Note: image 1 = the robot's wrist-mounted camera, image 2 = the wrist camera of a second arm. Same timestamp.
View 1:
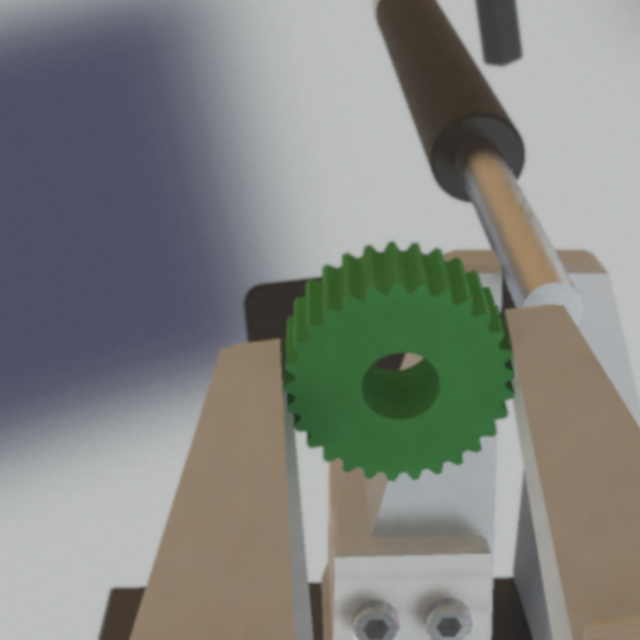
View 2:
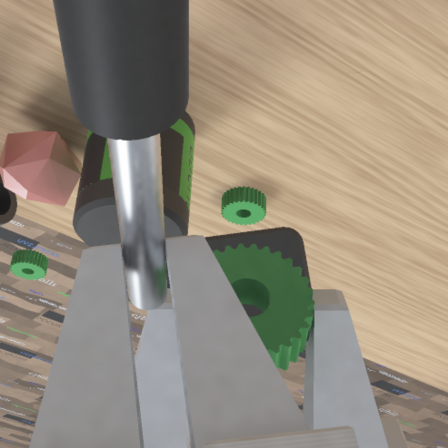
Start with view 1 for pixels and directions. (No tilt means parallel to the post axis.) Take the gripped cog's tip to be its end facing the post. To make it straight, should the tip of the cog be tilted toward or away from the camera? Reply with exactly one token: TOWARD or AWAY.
AWAY

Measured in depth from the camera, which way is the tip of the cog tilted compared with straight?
Toward the camera

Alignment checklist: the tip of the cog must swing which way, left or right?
left

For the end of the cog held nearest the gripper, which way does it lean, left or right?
left
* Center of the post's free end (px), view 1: [552, 311]
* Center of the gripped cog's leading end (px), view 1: [394, 338]
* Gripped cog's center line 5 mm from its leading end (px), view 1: [398, 366]
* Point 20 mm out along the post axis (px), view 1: [605, 419]
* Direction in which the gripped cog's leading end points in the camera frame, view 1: [-0.07, -0.42, 0.91]
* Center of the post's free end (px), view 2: [147, 292]
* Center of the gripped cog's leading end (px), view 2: [247, 297]
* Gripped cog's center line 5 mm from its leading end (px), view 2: [247, 312]
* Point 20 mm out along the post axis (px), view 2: [152, 345]
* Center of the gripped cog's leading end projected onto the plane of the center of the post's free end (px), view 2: [248, 290]
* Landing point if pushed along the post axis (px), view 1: [392, 327]

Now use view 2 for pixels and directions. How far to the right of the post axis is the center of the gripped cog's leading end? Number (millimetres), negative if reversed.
16.0

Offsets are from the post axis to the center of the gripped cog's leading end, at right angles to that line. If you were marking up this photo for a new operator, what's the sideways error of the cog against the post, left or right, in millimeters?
Right, 16.0 mm
